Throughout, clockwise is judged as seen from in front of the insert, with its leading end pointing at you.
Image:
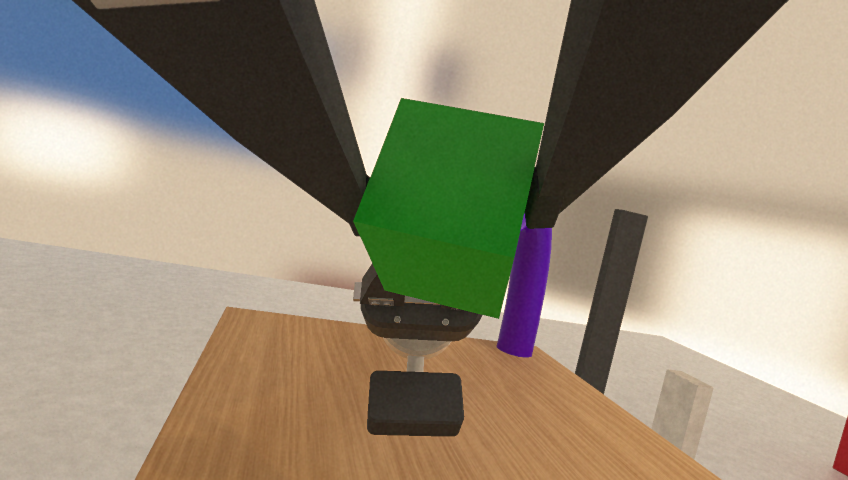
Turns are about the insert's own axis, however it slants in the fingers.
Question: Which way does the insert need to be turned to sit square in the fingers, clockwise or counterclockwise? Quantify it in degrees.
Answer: clockwise, 17 degrees
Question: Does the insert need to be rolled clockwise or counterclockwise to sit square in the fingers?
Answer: clockwise
